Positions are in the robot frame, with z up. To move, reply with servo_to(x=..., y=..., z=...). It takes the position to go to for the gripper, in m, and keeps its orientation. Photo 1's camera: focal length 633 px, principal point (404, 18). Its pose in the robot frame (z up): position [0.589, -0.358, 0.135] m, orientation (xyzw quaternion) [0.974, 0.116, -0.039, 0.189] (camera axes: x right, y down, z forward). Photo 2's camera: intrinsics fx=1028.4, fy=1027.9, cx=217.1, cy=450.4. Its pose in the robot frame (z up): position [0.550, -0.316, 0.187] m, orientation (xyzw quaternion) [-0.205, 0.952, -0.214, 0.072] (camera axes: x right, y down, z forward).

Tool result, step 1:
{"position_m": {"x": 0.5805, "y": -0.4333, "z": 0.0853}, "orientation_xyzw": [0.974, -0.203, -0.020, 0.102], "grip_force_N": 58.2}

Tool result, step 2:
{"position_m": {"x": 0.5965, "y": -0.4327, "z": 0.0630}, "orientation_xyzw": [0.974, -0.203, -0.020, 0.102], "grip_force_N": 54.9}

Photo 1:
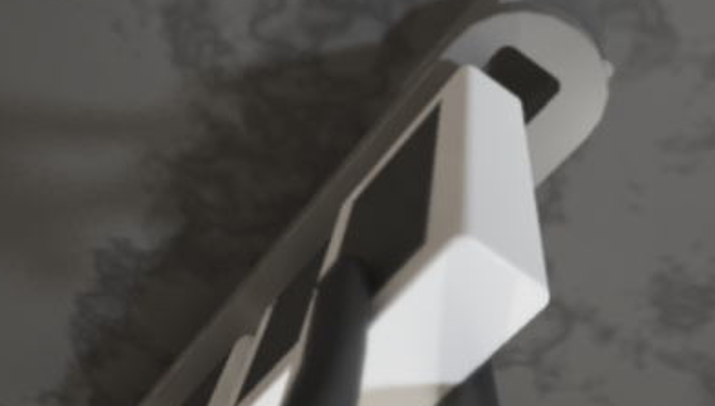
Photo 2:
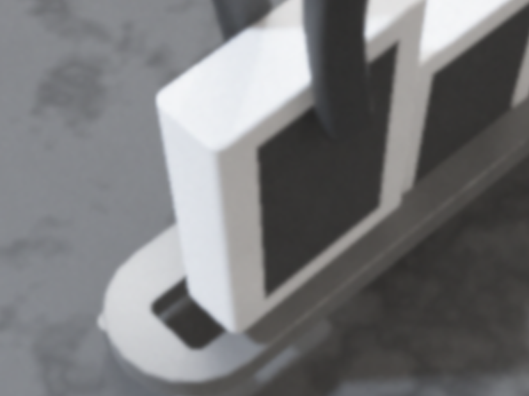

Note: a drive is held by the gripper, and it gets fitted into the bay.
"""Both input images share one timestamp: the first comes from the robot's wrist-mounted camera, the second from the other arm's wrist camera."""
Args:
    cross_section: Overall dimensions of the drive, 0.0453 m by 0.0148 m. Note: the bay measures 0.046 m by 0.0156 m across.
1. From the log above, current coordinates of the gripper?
{"x": 0.5965, "y": -0.4327, "z": 0.0630}
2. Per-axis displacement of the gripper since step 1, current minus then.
{"x": 0.0160, "y": 0.0006, "z": -0.0223}
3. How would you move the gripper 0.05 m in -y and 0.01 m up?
servo_to(x=0.5965, y=-0.4827, z=0.0730)
